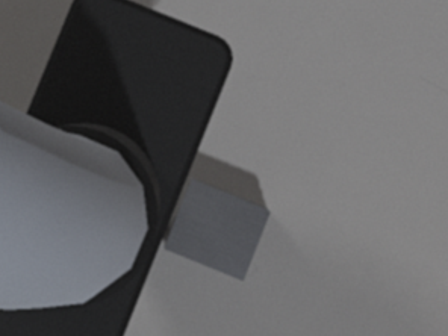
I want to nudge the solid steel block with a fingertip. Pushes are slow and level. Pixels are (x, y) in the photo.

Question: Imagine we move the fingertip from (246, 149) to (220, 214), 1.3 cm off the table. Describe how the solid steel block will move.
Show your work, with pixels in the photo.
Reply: In the photo, it goes mostly down.
The center of mass is at (216, 227).
The push's line passes through the center of mass.
Pushing down, through the center of mass, slides it with almost no turn.
Answer: It slides along with almost no turn.
